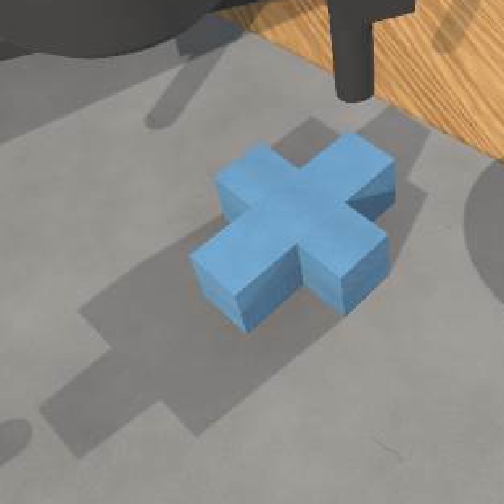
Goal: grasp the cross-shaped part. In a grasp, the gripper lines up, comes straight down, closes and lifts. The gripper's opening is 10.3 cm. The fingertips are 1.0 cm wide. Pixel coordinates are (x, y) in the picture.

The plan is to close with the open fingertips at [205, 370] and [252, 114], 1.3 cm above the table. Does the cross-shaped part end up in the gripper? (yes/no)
no
